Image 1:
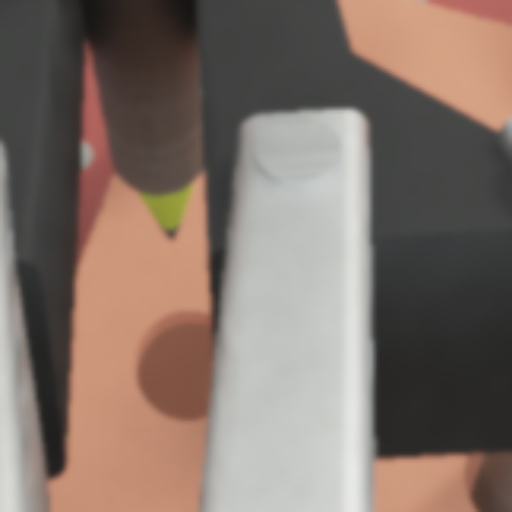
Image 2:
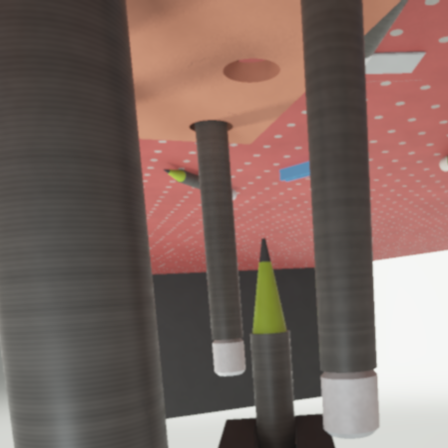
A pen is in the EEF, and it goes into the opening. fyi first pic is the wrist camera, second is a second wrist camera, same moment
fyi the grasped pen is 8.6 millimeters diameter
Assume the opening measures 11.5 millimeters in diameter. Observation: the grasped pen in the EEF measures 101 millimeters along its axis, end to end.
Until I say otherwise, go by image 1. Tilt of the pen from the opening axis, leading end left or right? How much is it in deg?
0°
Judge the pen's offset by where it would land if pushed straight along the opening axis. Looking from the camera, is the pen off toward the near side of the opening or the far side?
Far side
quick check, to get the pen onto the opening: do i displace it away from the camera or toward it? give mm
toward the camera, 1.4 mm
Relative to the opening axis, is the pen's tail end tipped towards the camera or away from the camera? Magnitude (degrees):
0°
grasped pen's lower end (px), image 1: [171, 236]
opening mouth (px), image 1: [188, 364]
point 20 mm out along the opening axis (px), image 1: [179, 299]
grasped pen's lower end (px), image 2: [263, 238]
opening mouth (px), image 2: [251, 71]
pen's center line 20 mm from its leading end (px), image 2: [269, 332]
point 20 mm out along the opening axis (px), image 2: [258, 174]
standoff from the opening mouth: 32.8 mm
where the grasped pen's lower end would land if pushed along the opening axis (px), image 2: [252, 74]
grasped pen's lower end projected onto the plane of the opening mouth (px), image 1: [187, 350]
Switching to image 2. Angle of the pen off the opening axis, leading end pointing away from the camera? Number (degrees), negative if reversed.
0
